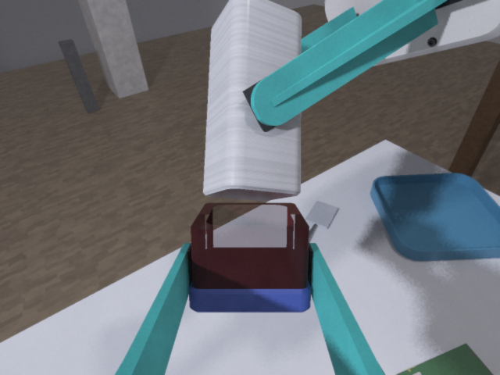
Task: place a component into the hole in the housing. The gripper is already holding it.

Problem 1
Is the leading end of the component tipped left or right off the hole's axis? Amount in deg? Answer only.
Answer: 2° left
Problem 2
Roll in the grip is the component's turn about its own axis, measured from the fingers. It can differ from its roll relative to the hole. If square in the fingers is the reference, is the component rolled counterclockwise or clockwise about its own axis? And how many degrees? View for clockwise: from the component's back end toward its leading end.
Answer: 1° clockwise
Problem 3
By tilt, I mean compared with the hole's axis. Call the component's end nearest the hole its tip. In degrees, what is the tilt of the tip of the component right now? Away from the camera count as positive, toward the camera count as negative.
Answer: -18°
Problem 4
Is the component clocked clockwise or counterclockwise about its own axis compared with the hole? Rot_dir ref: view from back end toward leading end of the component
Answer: counterclockwise
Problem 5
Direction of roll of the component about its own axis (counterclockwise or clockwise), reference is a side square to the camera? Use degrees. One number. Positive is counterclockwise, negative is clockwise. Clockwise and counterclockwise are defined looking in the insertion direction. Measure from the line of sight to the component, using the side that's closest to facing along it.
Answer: 27
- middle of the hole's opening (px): (250, 213)
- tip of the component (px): (250, 195)
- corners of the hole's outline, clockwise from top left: (214, 204), (285, 204), (296, 225), (203, 225)
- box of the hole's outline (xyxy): [203, 204, 296, 225]
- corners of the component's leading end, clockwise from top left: (202, 196), (231, 187), (302, 195), (263, 201)
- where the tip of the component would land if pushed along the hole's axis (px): (250, 212)
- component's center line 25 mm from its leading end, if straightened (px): (250, 141)
